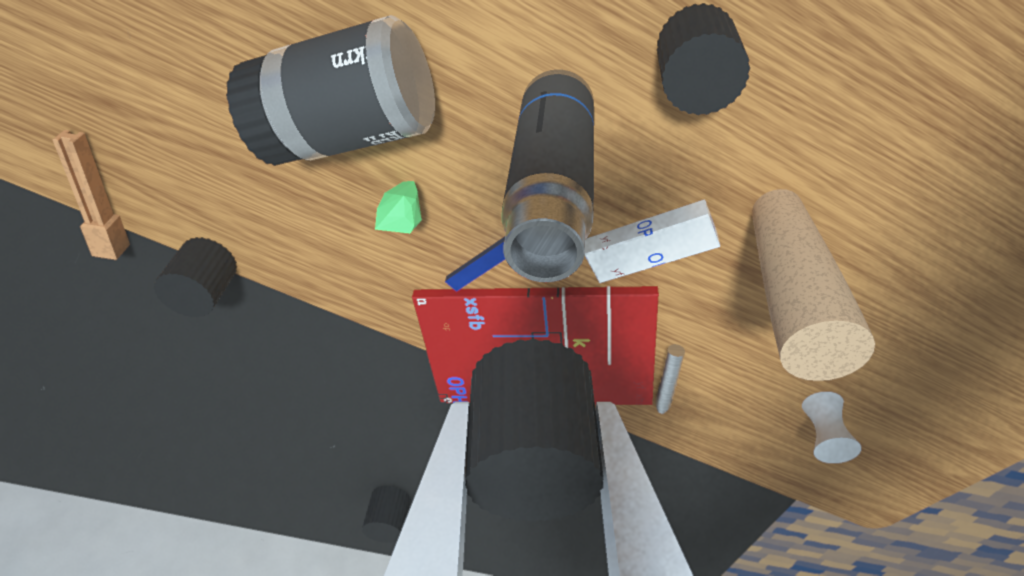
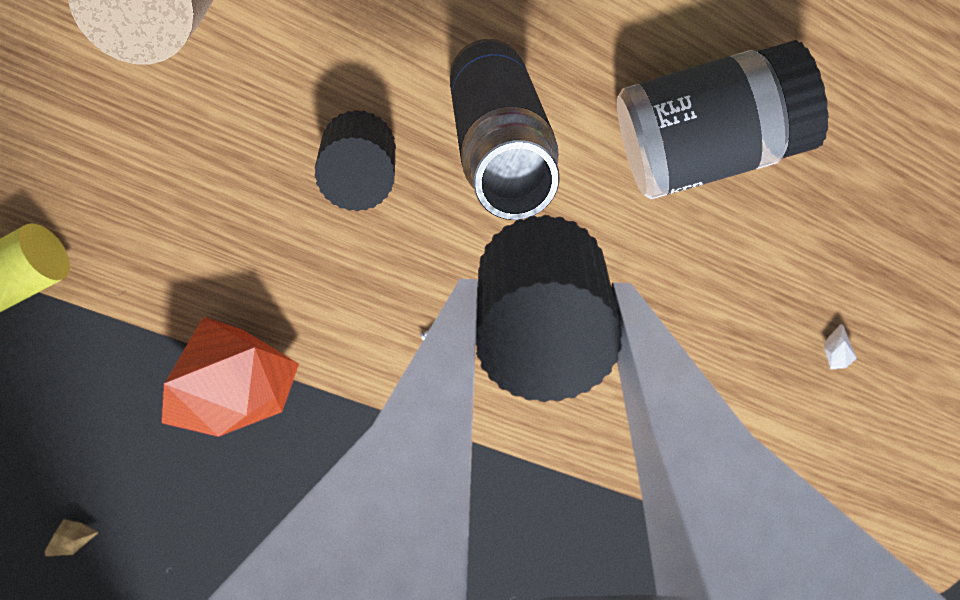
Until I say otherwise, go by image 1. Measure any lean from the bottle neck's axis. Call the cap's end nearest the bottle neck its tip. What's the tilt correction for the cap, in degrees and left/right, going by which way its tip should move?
5.5° right
